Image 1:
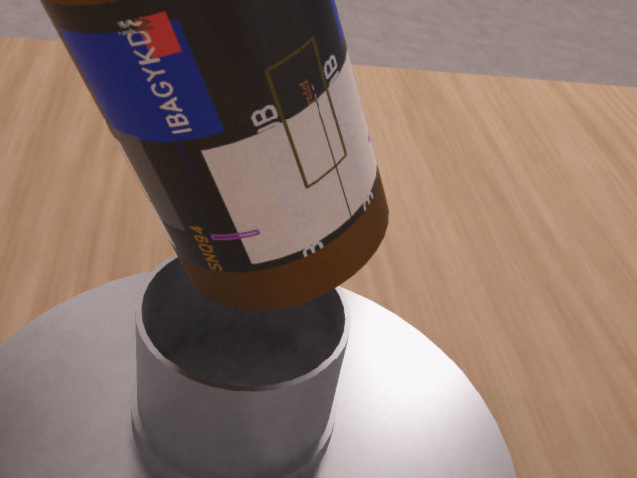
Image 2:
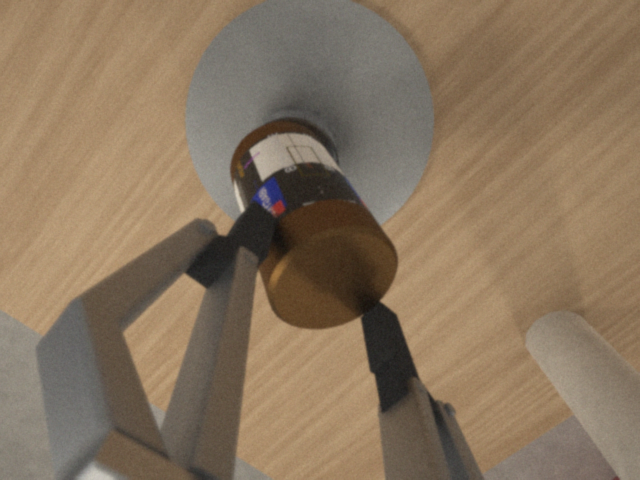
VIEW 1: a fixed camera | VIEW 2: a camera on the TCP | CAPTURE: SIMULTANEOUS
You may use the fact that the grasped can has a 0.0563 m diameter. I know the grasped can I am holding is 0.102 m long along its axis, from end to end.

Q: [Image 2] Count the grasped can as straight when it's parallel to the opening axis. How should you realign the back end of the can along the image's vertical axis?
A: Tilt it up
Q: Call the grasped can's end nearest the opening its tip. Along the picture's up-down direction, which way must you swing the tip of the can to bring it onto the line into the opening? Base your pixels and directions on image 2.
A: Downward
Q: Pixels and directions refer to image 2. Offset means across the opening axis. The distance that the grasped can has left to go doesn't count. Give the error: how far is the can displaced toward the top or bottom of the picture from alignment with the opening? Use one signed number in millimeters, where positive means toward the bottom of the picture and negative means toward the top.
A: -7 mm
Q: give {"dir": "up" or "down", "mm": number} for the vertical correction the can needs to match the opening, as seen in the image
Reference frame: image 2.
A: {"dir": "down", "mm": 7}
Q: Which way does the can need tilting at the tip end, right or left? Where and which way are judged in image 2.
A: Right
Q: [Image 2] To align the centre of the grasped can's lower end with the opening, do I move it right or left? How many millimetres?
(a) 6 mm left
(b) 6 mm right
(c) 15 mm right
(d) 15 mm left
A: b
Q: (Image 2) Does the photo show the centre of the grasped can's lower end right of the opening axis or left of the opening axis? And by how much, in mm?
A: left, 6 mm
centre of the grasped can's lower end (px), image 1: [287, 235]
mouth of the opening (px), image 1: [245, 307]
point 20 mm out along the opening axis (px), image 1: [251, 254]
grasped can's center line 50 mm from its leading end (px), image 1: [224, 74]
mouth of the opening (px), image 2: [291, 166]
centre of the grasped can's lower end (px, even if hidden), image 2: [278, 166]
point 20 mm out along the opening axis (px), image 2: [289, 174]
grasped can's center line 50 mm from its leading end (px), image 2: [301, 213]
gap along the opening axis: 27 mm
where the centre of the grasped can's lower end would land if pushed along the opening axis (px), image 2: [281, 156]
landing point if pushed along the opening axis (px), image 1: [276, 308]
